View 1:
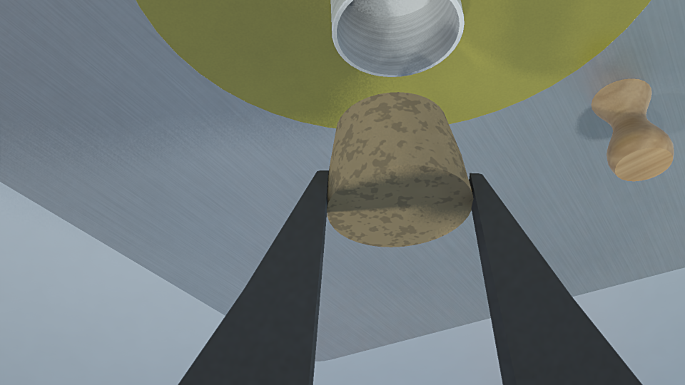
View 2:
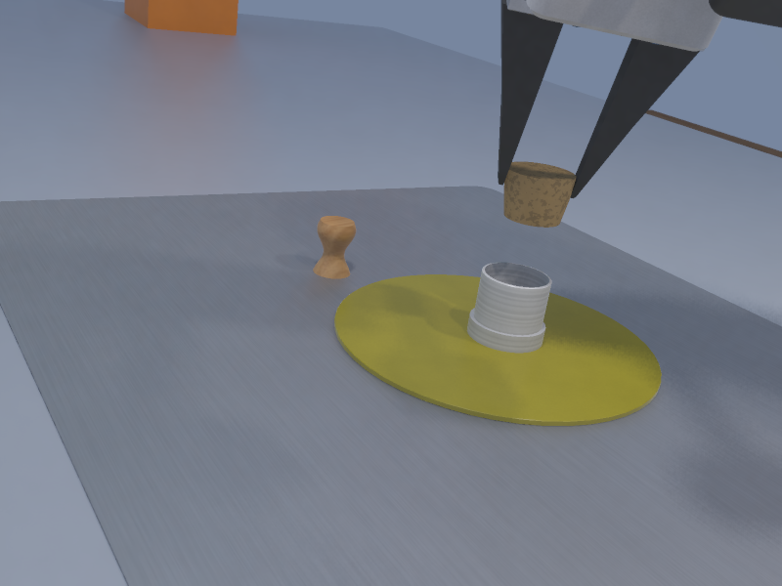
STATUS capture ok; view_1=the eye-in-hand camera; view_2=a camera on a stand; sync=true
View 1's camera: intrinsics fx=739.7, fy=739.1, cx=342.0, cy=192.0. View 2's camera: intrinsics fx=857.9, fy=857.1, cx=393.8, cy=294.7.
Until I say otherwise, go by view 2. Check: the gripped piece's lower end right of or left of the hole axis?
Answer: Right
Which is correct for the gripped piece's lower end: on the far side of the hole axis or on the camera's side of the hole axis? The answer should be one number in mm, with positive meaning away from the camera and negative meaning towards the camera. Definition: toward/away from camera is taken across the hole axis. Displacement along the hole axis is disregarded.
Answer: 8.1
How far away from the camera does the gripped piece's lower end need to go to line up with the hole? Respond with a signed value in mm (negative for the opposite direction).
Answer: -8.1
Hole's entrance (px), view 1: (397, 31)
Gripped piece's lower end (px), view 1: (391, 130)
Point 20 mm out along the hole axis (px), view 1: (404, 85)
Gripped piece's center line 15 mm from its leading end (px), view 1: (396, 177)
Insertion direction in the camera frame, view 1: [-0.04, -0.82, 0.58]
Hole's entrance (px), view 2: (516, 274)
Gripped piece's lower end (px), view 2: (531, 218)
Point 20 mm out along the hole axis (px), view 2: (524, 237)
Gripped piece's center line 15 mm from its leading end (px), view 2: (537, 189)
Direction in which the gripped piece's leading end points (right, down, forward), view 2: [-0.13, 0.92, 0.38]
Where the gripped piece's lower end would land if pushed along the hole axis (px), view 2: (521, 270)
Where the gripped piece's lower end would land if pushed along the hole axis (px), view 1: (383, 52)
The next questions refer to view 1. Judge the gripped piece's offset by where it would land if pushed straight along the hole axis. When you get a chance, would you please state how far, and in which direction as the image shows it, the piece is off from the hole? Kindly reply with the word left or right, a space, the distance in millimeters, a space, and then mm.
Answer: left 4.4 mm
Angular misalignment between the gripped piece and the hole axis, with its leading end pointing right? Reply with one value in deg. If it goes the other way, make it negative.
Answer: -1
